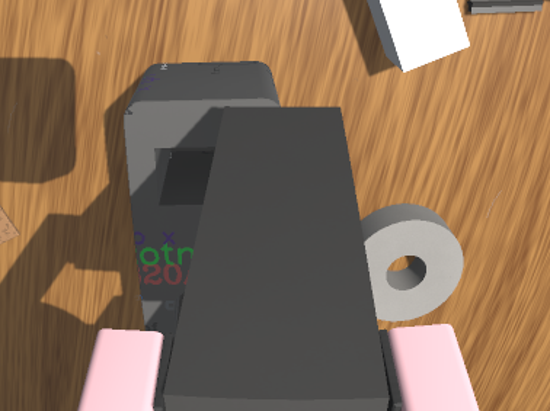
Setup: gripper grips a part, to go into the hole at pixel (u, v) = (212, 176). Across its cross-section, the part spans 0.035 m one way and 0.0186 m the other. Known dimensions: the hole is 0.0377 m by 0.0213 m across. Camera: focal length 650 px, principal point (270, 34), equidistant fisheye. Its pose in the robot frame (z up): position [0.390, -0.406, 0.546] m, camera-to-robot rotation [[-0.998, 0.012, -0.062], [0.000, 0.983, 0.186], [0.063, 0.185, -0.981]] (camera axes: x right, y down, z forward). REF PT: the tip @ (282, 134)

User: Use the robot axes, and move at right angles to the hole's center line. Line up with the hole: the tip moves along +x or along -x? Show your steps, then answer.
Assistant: Move right ≈ -23.5 mm, along [-1.00, -0.06, 0.00]
Move farther from the camera ≈ 18.7 mm, along [-0.06, 1.00, 0.00]
x: -23.5 × -1.0 + 18.7 × -0.06 = 22.4 mm
Final answer: +x

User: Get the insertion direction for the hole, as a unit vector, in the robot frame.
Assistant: [0.00, 0.00, -1.00]

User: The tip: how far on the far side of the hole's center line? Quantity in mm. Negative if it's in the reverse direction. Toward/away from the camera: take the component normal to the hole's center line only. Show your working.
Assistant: Tip at (282, 134), hole at (212, 176)
Gap along the axis ≈ 15.1 mm
Pushed straight in, it lands at (278, 119)
Its miss has a component of 52.3 px closer to the camera
Scale that way ≈ 2.8 px/mm
Offset = 52.3 / 2.8 = 18.7 mm
Final answer: -18.7

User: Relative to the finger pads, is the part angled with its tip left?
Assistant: No

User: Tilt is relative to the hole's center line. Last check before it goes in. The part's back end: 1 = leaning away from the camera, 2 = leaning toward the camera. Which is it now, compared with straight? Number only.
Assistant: 1

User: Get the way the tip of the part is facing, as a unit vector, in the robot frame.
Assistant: [-0.09, -0.13, -0.99]

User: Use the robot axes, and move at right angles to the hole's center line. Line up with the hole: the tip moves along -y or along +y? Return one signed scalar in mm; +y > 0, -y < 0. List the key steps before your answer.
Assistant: Move right ≈ -23.5 mm, along [-1.00, -0.06, 0.00]
Move farther from the camera ≈ 18.7 mm, along [-0.06, 1.00, 0.00]
y: -23.5 × -0.06 + 18.7 × 1.0 = 20.1 mm
Final answer: 20.1

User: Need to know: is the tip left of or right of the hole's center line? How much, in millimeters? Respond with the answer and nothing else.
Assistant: Right, 23.5 mm

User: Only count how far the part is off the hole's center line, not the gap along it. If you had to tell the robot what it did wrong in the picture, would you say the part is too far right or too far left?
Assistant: I'd say it's too far right.
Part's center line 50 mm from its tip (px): (280, 227)
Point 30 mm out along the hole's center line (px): (209, 215)
